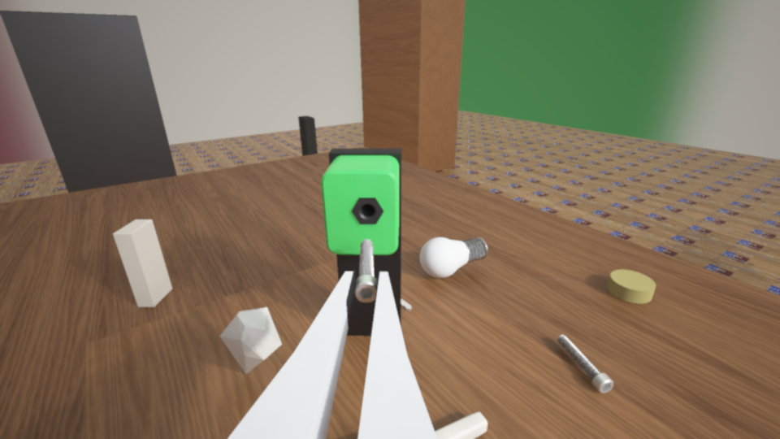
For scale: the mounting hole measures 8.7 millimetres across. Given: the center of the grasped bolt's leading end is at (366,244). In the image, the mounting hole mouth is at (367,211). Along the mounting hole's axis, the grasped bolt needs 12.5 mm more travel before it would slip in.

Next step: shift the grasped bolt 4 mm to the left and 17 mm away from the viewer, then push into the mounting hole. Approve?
Not yet. That move goes the wrong way. Swing the grasped bolt's rear end 5° to the left, pivoting on its tip. Shift the grasped bolt 4 mm to the left and 17 mm toward the viewer. Then slide it straight in.
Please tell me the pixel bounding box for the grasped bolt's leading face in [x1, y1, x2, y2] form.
[360, 239, 372, 250]
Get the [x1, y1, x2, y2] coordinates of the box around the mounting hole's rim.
[360, 205, 374, 217]
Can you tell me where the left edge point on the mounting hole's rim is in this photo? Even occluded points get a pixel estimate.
(360,210)
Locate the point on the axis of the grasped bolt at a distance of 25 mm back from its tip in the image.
(366,265)
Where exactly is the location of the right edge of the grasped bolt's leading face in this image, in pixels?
(372,245)
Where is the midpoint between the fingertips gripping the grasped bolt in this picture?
(367,282)
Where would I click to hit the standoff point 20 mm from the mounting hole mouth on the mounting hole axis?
(364,224)
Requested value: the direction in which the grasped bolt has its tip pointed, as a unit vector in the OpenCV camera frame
[-0.05, -0.40, 0.91]
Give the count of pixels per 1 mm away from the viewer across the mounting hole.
1.5
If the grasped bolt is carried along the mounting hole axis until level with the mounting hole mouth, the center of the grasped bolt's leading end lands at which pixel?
(368,235)
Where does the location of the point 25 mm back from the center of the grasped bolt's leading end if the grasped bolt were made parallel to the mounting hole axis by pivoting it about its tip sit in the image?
(362,265)
